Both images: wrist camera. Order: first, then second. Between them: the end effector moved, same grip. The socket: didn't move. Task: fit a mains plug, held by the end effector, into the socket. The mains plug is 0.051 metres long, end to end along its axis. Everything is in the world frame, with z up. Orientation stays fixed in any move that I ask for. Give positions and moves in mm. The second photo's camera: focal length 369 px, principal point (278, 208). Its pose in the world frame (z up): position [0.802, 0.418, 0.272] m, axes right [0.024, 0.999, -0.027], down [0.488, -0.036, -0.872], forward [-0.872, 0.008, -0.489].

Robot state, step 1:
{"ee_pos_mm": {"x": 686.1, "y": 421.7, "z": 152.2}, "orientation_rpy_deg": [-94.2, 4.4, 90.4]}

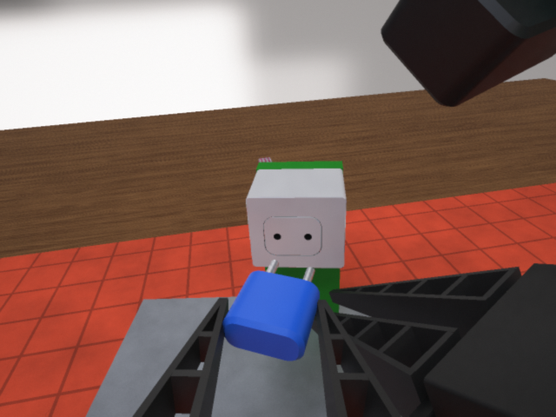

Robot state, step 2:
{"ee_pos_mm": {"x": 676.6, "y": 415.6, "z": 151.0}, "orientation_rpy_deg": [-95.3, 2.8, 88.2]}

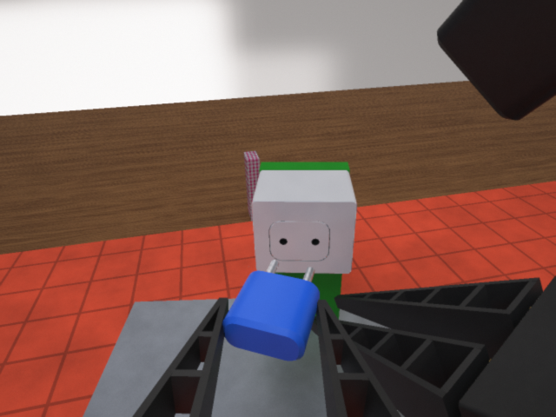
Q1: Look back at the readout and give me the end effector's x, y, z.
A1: {"x": 676.6, "y": 415.6, "z": 151.0}

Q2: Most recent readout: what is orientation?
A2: [-95.3, 2.8, 88.2]

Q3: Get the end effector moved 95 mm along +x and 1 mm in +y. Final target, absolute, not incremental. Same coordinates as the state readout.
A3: {"x": 771.6, "y": 416.6, "z": 151.0}

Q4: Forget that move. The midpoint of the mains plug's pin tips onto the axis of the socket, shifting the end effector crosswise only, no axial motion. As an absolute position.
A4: {"x": 676.9, "y": 418.5, "z": 145.8}

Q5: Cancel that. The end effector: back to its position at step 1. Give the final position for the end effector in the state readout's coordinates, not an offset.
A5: {"x": 686.1, "y": 421.7, "z": 152.2}
